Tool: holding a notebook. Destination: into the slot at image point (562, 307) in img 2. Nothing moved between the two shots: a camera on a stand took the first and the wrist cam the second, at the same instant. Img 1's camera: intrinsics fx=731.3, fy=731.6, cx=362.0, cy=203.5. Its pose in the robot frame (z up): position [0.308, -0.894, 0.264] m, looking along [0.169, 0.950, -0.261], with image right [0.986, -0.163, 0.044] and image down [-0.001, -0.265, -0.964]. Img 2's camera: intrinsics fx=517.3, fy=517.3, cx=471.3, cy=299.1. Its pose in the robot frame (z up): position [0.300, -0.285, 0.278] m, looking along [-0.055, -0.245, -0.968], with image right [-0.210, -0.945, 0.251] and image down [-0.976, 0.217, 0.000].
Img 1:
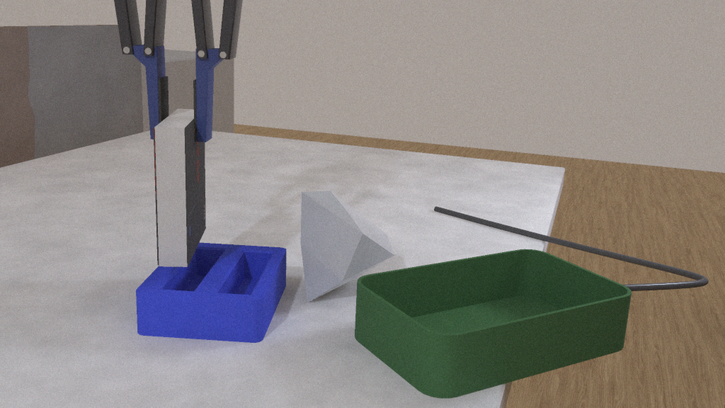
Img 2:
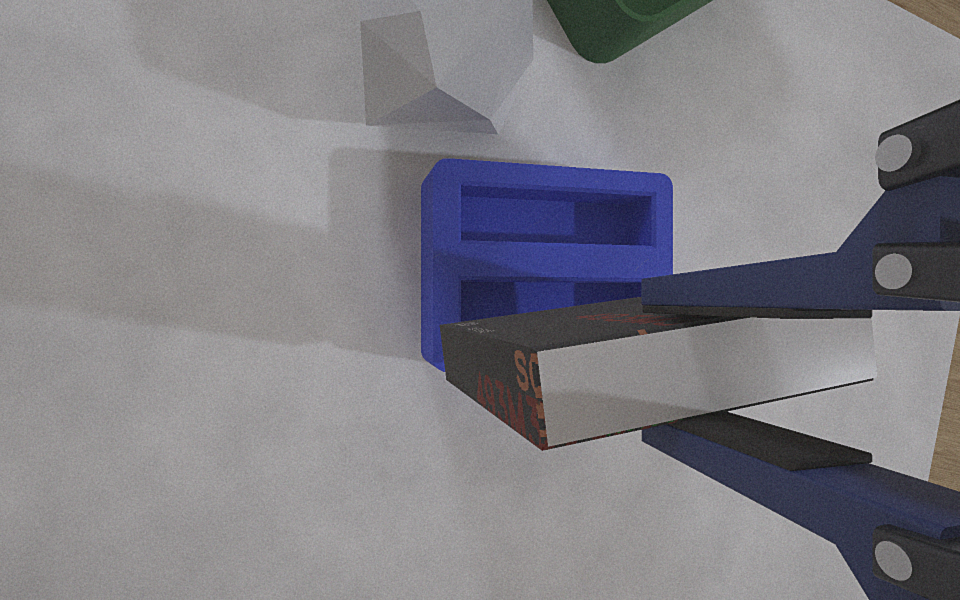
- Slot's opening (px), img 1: (194,267)
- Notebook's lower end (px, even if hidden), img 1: (183,246)
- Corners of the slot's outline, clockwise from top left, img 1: (196,247), (224,248), (193,290), (160,288)
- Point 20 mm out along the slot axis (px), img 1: (194,241)
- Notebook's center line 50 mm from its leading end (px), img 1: (182,181)
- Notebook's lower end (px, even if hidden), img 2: (547,336)
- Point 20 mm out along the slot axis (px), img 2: (584,307)
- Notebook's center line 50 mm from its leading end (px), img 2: (612,347)
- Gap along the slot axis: 11.4 mm
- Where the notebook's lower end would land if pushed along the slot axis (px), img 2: (537,334)
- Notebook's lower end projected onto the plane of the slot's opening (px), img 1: (183,260)
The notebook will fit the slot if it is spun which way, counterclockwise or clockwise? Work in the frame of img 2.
clockwise
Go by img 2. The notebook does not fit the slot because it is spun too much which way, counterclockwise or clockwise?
counterclockwise
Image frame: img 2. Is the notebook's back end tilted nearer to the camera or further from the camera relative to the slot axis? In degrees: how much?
0°
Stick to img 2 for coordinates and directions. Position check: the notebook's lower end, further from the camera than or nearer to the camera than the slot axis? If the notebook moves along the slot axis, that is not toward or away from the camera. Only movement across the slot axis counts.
Nearer
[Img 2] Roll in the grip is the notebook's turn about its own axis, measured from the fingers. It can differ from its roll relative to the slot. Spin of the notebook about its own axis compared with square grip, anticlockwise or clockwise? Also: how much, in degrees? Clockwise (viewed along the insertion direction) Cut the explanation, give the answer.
Anticlockwise, 7°
